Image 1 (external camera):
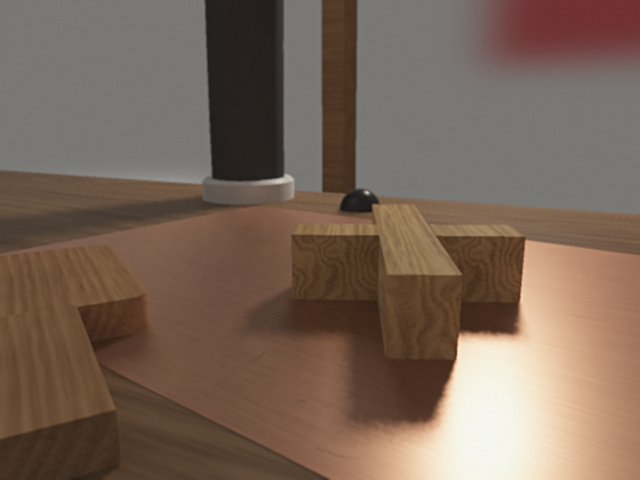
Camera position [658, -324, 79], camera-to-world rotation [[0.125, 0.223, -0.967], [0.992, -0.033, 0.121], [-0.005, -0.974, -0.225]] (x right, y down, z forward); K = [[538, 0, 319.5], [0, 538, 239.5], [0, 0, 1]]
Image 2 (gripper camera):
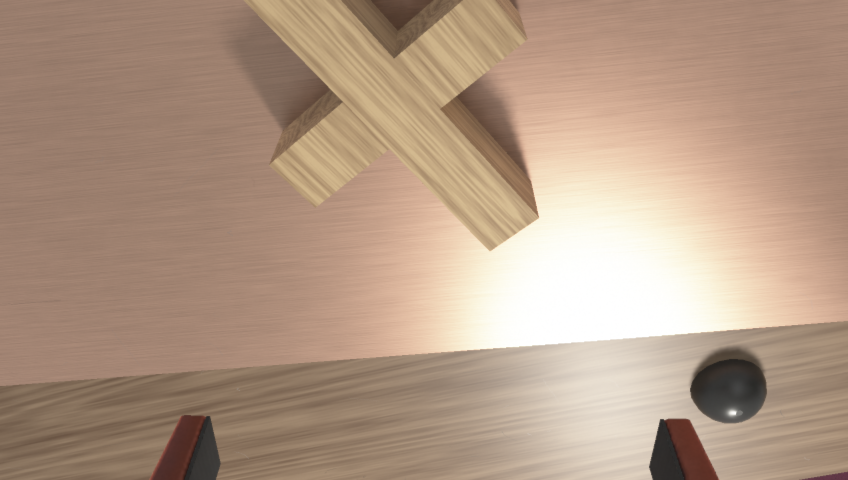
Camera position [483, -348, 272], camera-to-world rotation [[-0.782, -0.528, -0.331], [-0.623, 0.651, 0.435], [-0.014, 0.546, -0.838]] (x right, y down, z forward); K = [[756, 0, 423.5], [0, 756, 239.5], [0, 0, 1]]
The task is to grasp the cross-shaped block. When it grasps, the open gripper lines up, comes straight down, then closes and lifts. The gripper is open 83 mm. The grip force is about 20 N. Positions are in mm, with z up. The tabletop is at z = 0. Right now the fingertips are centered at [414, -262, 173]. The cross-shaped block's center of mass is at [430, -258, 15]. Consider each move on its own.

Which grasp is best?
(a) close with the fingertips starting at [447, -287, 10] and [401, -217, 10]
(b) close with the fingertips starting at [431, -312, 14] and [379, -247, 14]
(a)
